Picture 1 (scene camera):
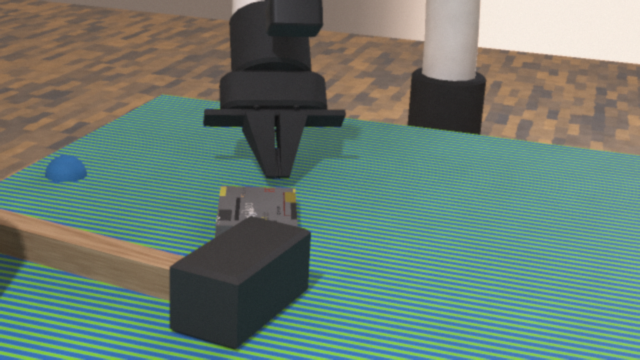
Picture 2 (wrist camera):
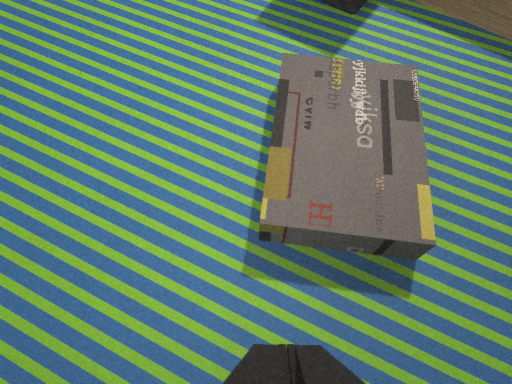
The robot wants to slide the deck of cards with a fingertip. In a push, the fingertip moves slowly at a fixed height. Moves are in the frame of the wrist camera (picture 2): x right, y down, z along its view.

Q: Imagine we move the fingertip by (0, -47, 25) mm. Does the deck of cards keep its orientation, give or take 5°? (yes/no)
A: no

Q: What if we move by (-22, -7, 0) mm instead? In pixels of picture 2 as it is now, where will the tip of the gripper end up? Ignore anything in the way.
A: (213, 328)
